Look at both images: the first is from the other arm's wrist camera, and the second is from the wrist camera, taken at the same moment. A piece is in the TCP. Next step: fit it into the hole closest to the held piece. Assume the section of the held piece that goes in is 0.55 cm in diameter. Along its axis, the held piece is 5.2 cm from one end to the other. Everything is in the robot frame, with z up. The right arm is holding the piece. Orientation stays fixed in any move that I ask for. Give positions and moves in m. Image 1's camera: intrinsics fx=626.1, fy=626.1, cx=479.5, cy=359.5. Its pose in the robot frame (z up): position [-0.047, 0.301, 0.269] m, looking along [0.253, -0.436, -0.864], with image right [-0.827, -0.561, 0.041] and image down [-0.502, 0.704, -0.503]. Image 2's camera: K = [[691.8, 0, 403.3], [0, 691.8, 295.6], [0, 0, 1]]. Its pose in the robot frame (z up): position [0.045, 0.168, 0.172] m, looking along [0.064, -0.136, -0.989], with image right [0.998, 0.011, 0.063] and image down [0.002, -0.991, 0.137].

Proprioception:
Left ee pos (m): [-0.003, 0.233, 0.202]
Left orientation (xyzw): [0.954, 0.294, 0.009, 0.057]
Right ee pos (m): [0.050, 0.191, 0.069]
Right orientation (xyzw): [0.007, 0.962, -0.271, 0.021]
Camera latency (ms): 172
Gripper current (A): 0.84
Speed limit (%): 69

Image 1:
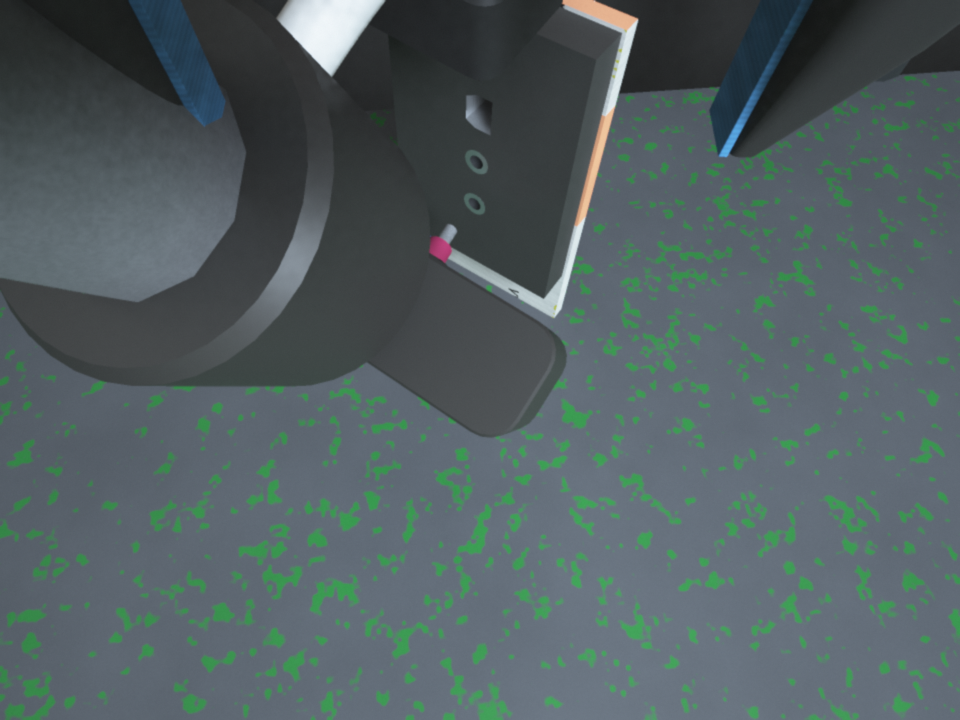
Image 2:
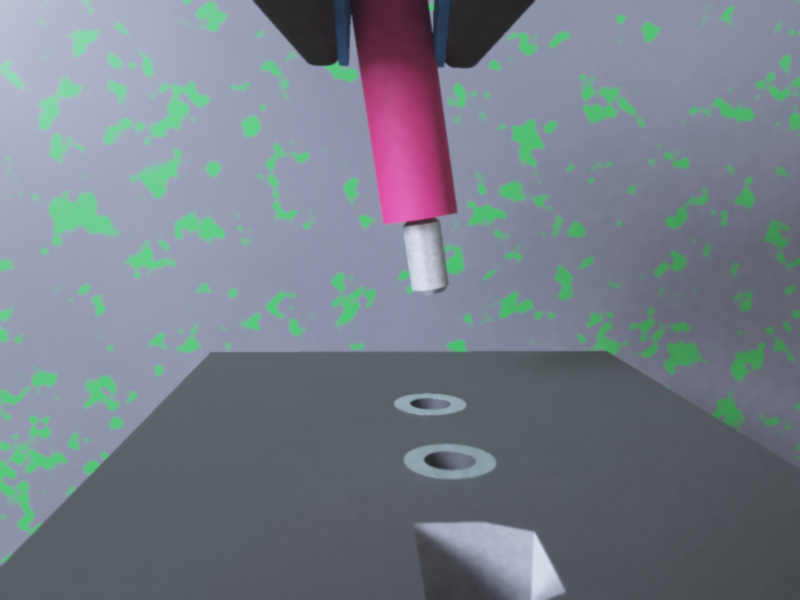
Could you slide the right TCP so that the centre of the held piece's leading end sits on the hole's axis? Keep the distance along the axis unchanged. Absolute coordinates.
[0.050, 0.191, 0.069]
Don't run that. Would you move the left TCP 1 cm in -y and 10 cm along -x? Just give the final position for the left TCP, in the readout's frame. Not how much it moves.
[-0.103, 0.223, 0.202]
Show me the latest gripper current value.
0.84 A
